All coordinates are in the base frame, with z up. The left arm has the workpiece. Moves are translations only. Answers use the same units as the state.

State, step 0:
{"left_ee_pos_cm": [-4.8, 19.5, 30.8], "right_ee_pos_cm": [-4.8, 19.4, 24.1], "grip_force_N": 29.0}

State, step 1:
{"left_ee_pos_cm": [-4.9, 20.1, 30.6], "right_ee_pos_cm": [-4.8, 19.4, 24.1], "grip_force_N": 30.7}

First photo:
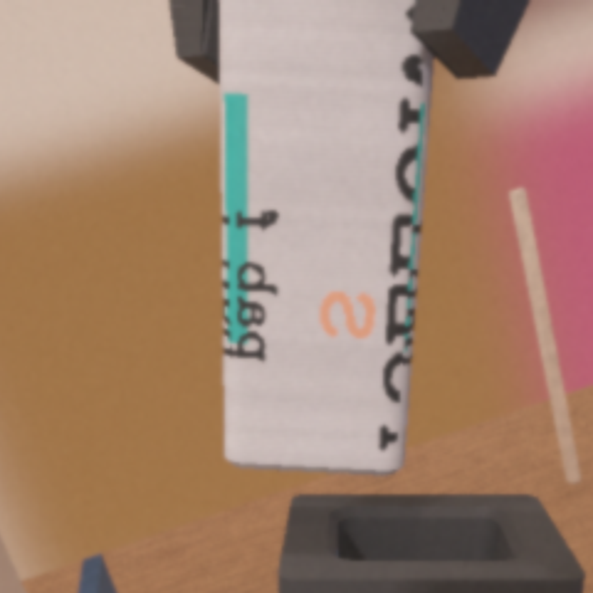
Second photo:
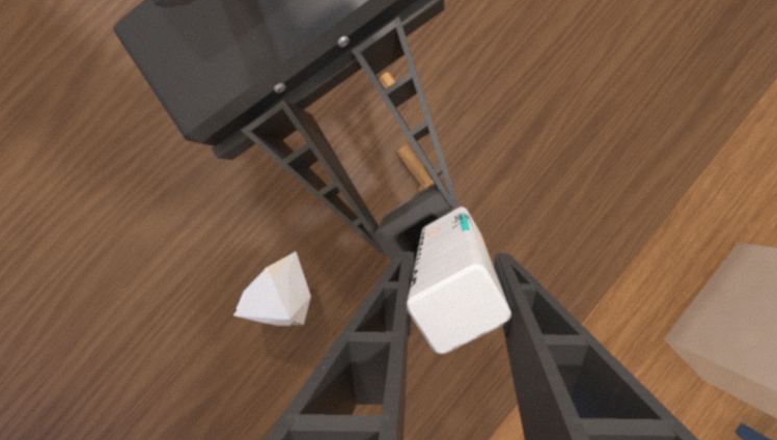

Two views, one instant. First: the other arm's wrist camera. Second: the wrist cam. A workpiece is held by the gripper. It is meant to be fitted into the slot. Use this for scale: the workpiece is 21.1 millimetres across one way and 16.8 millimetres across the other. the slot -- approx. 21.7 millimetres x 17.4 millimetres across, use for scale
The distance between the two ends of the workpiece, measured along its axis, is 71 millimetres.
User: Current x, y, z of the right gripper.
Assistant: [-4.8, 19.4, 24.1]
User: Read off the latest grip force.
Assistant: 30.7 N
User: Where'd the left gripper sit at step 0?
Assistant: [-4.8, 19.5, 30.8]
